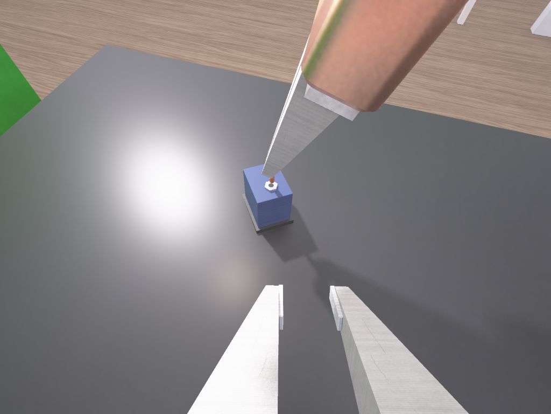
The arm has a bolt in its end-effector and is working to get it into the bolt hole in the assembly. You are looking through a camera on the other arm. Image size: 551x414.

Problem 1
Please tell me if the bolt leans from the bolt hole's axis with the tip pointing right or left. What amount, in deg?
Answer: Unclear from this view: somewhere between 26° left and 31° right. A closer look or another angle would help.
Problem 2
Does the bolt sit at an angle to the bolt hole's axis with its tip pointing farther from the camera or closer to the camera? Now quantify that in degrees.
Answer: Unclear from this view: probably between 44° closer and 25° farther. I'd look again from closer, or from another side.
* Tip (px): (272, 181)
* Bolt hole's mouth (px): (271, 185)
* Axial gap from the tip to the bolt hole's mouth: 4.6 mm
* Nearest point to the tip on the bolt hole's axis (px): (271, 181)
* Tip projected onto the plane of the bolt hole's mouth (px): (271, 185)
